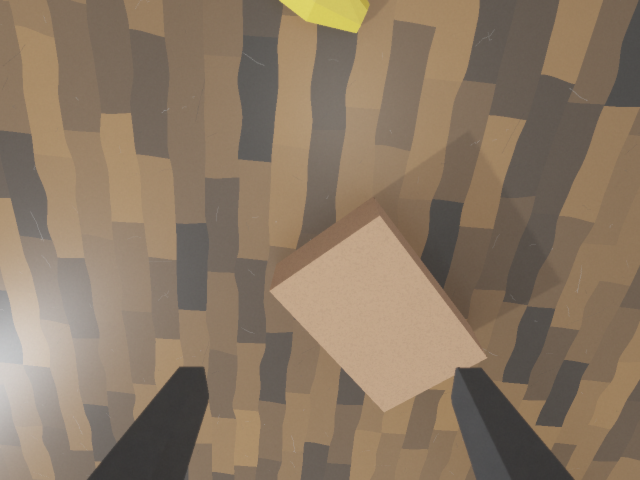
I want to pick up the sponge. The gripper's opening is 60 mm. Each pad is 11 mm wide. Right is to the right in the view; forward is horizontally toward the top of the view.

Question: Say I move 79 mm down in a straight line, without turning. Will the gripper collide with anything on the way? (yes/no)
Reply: no
